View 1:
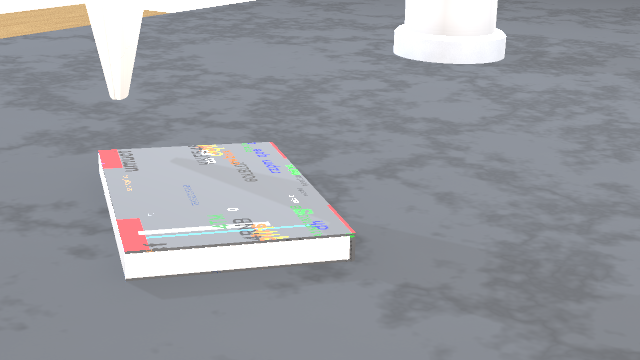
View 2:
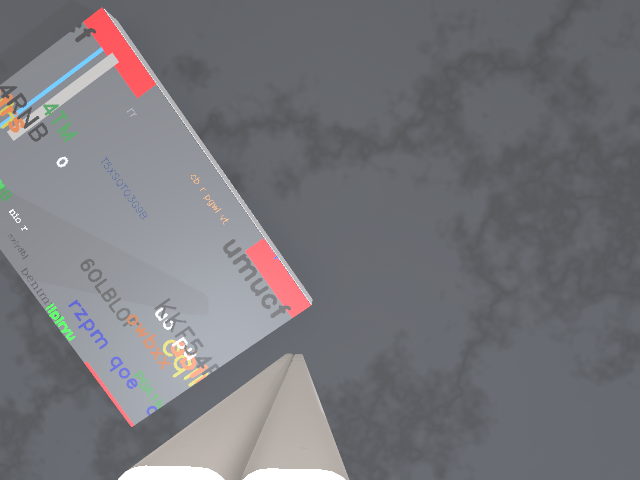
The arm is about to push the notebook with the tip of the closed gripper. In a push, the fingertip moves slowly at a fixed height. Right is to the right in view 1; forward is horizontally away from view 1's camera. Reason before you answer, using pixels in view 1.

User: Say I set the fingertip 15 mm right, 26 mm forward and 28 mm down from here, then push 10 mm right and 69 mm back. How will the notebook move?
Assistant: Center of mass: (211, 199)
Path: (162, 142) to (161, 186)
Looking along the push, its line passes 21 mm right of the center of mass.
Pushing on the right turns it counterclockwise.
Answer: It slides, and turns counterclockwise by about 10° (seen from above).
